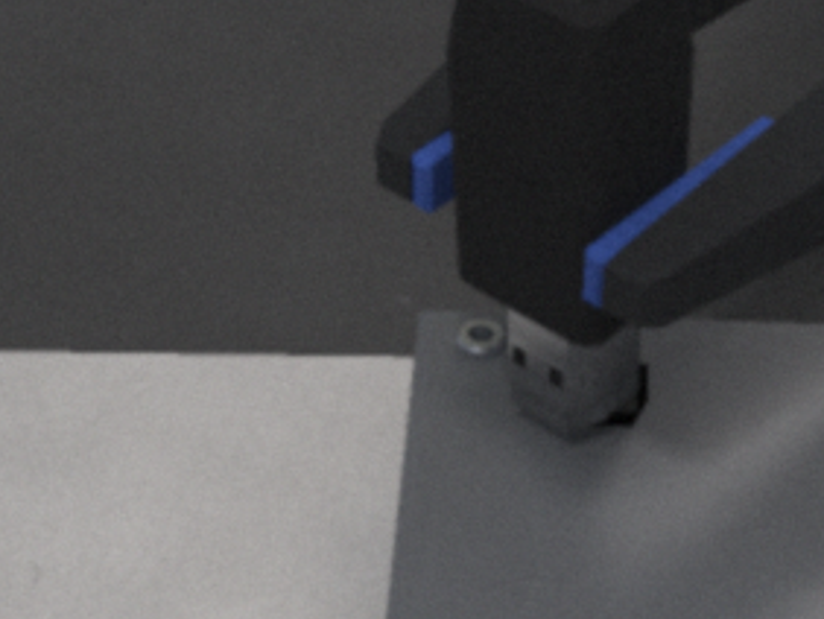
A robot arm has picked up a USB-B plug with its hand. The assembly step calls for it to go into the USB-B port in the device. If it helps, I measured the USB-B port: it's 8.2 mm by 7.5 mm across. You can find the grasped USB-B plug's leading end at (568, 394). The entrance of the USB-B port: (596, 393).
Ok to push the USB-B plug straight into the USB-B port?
No. Swing the USB-B plug's back end 2.3° right and 2.3° away from the camera, pivoting on its lower end. Turn it 38.5° counterclockwise, as seen from its back end. Move the USB-B plug 2 mm right and 3 mm away from the camera. Then push it straight in.
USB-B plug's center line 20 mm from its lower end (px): (569, 190)
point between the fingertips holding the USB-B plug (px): (502, 233)
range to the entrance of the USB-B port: 15.2 cm
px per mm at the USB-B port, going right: 12.6
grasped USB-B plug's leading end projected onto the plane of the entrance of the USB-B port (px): (567, 413)
